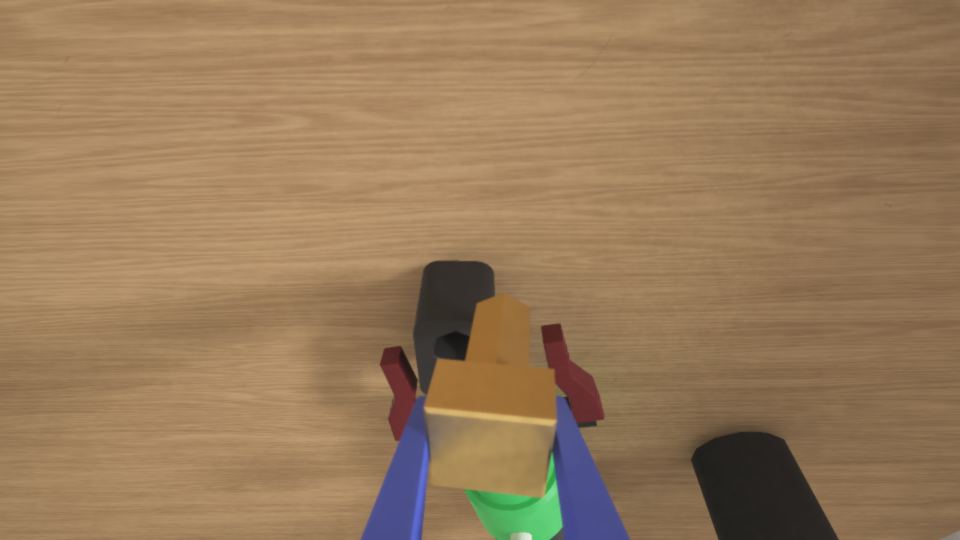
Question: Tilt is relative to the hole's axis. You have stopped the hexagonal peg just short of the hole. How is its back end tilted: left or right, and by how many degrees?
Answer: Left, 6°
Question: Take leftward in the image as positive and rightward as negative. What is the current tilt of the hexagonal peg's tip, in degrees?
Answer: -6°
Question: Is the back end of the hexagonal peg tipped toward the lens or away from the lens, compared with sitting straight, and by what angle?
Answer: Toward the lens, 10°
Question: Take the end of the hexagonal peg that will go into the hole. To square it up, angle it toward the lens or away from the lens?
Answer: Toward the lens
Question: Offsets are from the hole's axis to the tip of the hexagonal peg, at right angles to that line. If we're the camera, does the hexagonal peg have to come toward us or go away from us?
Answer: away from us
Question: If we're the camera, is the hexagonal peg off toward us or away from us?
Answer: toward us
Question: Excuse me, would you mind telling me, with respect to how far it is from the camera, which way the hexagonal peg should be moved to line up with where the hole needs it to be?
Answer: Farther from the camera
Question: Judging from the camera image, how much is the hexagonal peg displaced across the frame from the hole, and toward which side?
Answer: 20.4 mm toward the right
